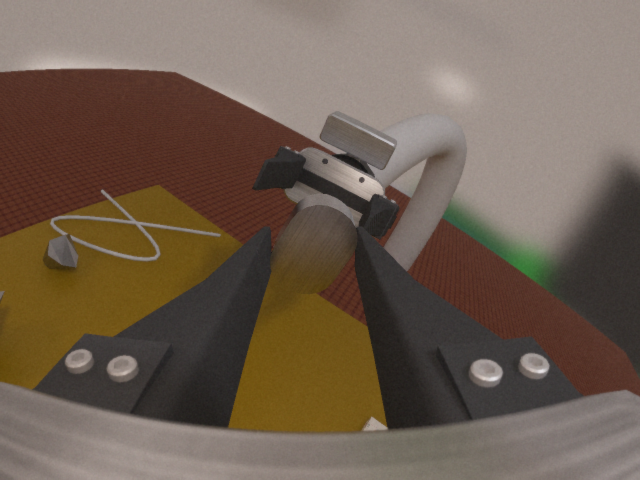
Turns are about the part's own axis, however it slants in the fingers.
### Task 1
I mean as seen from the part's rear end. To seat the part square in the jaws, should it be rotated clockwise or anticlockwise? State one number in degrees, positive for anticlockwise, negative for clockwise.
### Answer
+32

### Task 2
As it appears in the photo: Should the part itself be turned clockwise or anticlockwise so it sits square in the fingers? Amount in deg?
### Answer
32° anticlockwise

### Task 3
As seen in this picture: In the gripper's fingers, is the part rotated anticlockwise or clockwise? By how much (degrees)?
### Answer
32° clockwise
